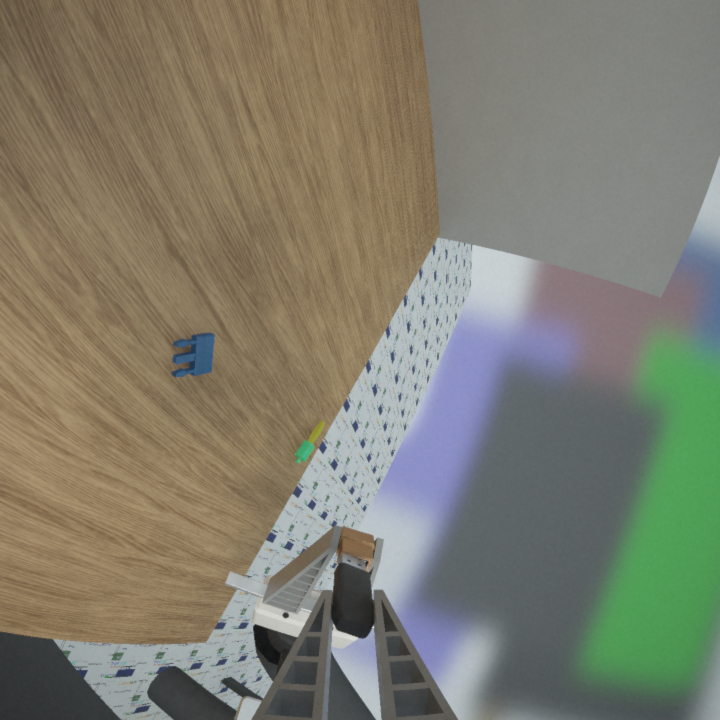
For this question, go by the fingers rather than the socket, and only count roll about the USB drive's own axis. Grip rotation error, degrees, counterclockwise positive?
-25.9°

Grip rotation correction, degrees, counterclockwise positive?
+25.9°

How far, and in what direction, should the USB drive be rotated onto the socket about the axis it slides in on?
6.7 degrees counterclockwise

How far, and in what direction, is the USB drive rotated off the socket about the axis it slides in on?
6.7 degrees clockwise

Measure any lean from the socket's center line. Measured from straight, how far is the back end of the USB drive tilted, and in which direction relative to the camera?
2.0°, toward the camera

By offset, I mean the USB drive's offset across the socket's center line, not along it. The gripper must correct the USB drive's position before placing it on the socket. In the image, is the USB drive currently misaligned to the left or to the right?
To the left

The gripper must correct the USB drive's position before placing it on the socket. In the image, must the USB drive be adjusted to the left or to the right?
To the right
